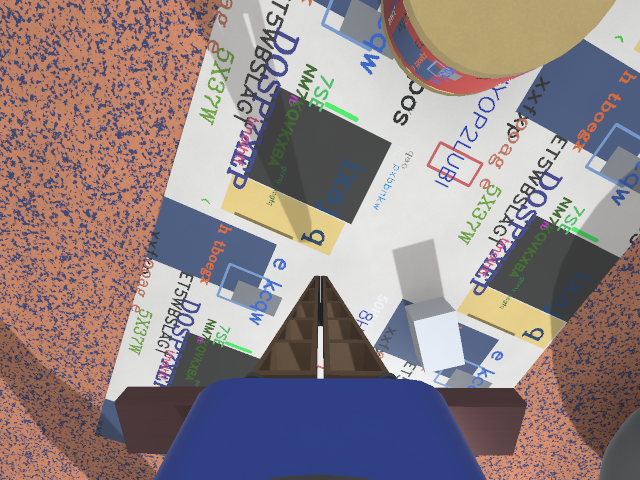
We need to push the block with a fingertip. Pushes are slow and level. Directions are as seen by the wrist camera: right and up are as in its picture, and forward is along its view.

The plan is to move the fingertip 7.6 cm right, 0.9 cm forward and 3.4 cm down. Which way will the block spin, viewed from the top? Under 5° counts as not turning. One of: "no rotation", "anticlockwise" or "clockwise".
clockwise

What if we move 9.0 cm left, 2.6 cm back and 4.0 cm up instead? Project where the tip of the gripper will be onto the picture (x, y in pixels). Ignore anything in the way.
[135, 212]

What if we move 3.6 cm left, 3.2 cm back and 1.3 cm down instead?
[243, 325]

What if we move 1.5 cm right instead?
[346, 285]
